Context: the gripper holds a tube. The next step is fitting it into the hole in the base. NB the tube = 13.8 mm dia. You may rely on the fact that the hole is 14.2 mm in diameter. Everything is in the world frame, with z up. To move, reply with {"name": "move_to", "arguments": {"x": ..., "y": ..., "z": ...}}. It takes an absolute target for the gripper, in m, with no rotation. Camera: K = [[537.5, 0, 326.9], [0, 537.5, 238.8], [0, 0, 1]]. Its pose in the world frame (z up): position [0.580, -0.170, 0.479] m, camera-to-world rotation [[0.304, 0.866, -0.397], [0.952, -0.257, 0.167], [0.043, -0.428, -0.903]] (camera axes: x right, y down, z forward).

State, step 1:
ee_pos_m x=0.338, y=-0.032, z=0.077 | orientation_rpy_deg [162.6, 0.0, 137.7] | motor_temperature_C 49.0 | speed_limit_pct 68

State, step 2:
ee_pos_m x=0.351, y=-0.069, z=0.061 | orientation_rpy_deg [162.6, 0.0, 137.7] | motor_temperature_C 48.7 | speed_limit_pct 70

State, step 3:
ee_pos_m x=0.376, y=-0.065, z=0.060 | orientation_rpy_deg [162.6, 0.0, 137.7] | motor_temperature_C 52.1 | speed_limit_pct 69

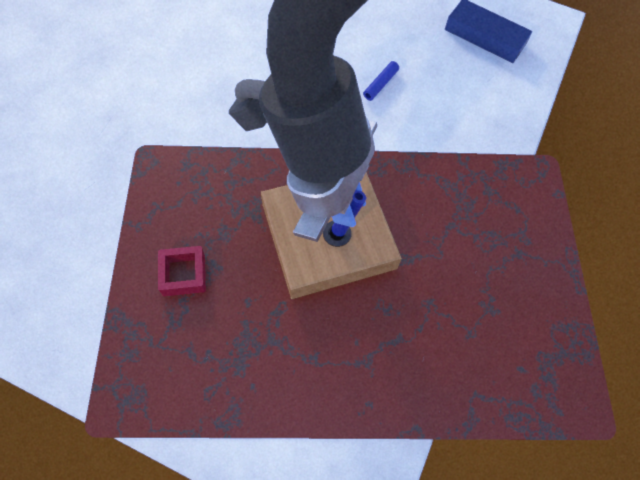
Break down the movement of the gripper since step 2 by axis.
x=0.025, y=0.004, z=-0.001
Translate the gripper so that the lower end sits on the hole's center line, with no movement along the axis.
{"name": "move_to", "arguments": {"x": 0.377, "y": -0.067, "z": 0.060}}
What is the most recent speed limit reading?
69%
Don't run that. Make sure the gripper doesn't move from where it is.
{"name": "move_to", "arguments": {"x": 0.376, "y": -0.065, "z": 0.060}}
